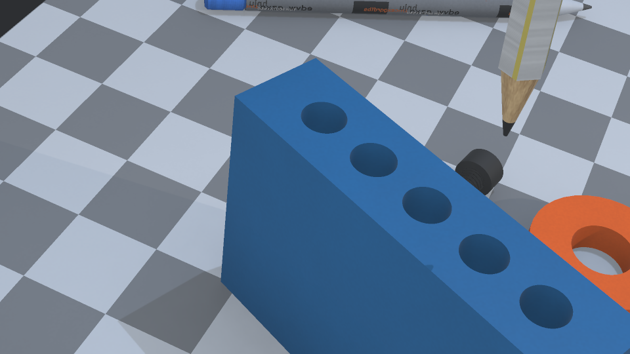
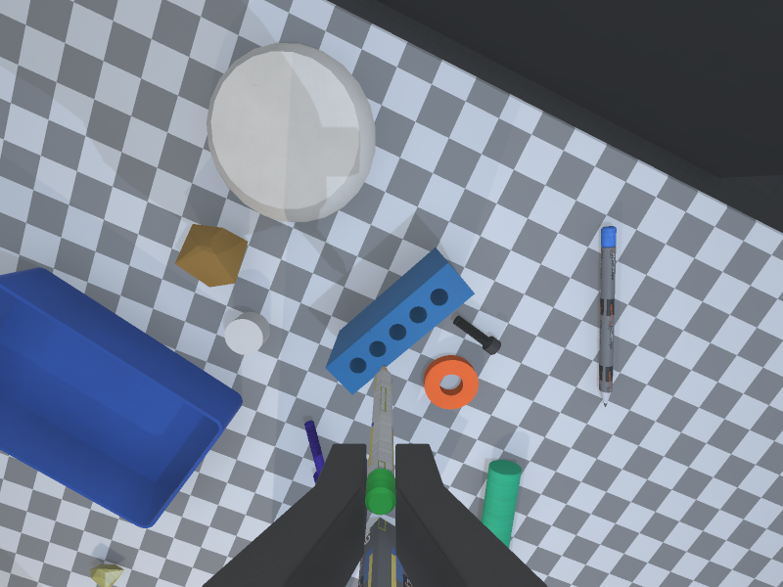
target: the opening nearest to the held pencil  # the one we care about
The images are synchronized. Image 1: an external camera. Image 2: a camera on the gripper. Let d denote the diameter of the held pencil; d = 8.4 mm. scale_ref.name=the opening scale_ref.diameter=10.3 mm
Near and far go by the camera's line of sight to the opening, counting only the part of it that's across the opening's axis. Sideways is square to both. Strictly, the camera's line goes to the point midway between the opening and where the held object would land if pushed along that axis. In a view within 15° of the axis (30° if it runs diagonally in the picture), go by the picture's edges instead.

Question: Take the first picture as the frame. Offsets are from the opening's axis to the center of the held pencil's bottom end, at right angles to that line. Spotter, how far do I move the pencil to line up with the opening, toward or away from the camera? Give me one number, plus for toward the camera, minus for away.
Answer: +3 mm
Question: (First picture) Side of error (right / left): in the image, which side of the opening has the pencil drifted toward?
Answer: Left
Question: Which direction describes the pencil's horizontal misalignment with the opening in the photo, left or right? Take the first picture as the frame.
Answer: Left
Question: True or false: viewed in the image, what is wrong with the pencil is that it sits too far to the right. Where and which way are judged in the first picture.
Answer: False
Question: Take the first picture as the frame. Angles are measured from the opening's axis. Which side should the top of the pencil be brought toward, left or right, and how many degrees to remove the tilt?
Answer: Right, 3.9°
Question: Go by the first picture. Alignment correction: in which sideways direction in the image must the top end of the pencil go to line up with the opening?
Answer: Right
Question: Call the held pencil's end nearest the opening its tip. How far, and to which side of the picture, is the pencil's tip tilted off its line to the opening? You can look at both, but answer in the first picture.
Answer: 3.9° to the right
